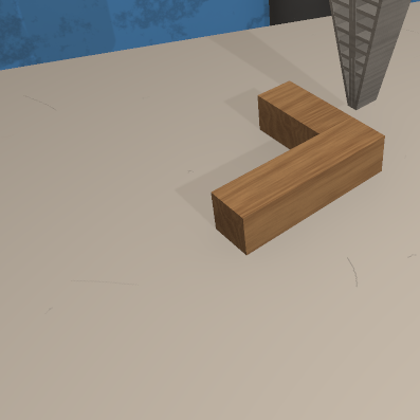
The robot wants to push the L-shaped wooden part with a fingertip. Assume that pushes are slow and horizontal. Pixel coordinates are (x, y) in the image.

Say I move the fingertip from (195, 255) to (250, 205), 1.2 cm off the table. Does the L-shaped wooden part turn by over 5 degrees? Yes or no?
No
